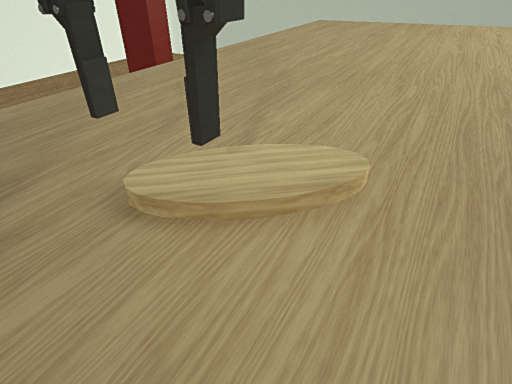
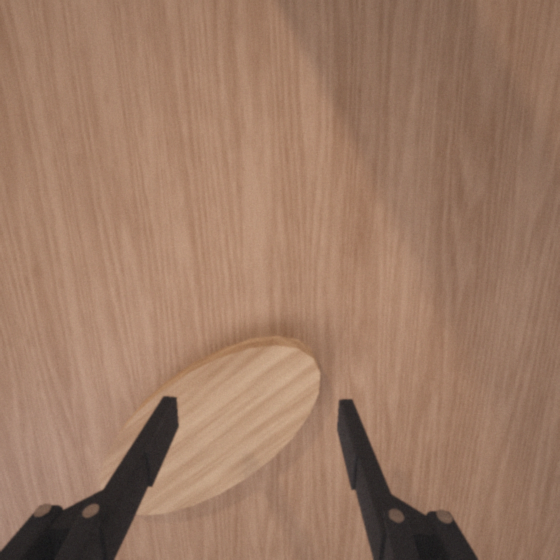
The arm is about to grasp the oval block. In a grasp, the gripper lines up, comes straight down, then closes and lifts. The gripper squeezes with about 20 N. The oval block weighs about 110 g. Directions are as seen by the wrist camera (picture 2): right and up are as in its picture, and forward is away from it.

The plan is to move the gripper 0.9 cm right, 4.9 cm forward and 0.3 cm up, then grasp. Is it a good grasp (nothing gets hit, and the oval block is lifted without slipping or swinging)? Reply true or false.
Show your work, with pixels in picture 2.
Open fingertips: (214, 376) and (337, 378)
Their height above the table: 1.1 cm
Way in: a finger hits the oval block at (211, 367).
Answer: false

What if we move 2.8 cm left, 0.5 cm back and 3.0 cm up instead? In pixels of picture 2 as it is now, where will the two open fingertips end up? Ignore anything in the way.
(119, 354) and (283, 357)
